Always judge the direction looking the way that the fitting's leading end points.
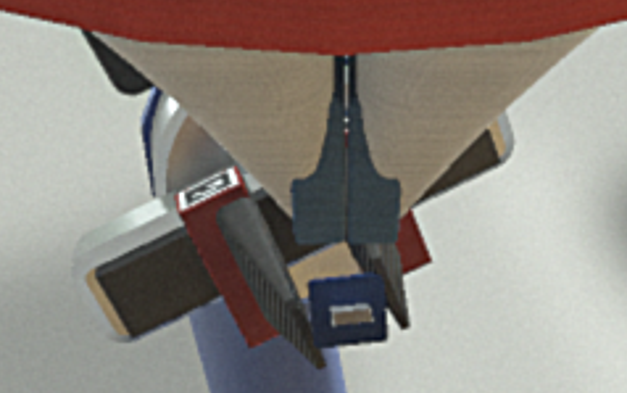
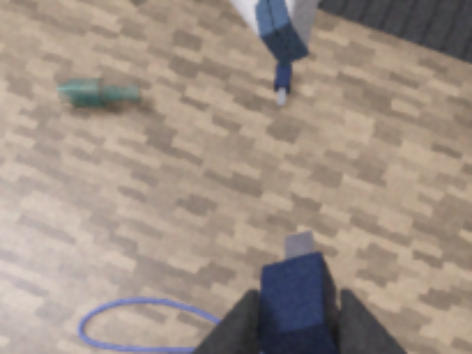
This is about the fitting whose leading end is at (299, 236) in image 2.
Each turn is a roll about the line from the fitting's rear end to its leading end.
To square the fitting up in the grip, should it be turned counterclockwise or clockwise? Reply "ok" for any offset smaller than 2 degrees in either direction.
Clockwise
